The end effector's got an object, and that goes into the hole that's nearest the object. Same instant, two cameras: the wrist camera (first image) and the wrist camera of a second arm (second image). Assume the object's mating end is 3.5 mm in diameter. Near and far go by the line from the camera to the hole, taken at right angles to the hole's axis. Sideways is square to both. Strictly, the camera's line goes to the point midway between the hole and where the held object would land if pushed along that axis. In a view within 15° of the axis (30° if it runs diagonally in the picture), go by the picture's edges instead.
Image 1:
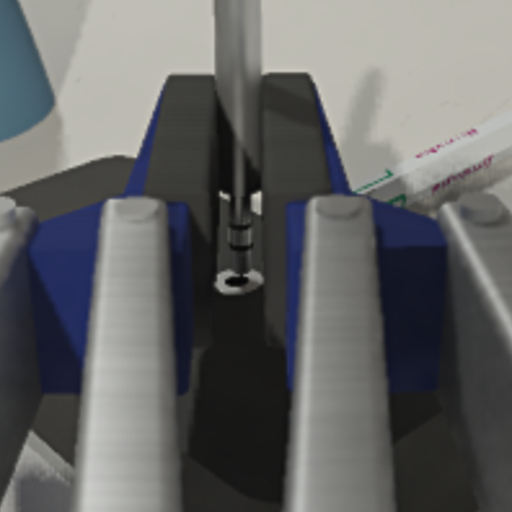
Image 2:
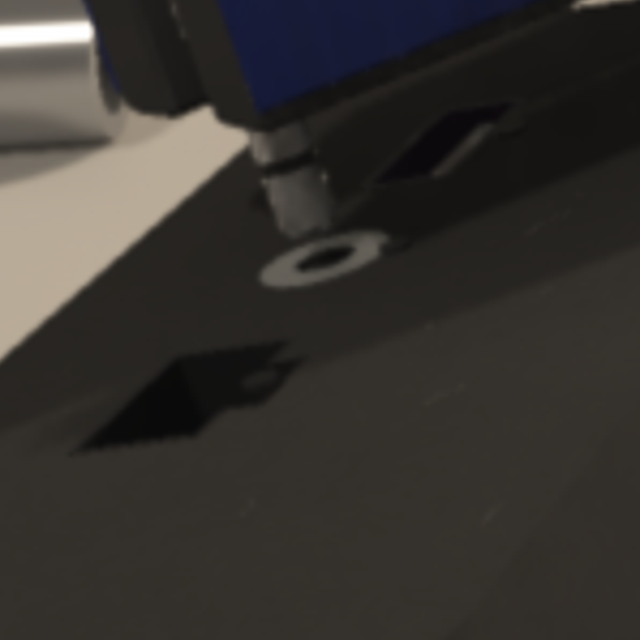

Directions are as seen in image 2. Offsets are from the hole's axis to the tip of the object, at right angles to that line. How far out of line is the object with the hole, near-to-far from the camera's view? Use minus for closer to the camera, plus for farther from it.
+0.8 mm
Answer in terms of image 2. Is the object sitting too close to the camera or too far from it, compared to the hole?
Too far
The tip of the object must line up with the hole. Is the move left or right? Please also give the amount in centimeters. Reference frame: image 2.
0.02 cm right
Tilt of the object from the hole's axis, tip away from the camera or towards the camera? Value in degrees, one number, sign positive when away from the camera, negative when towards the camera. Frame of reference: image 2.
-4
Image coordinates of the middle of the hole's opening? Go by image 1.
[237, 281]
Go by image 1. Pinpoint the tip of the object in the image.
[241, 270]
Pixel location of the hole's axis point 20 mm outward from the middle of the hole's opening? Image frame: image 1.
[225, 161]
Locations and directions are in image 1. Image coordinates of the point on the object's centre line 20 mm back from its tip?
[239, 149]
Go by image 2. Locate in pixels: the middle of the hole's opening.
[325, 259]
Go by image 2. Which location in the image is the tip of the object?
[312, 229]
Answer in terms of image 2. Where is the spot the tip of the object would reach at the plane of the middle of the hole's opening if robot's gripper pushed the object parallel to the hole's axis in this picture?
[321, 256]
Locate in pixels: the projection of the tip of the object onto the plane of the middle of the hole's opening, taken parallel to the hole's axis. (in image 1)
[242, 281]
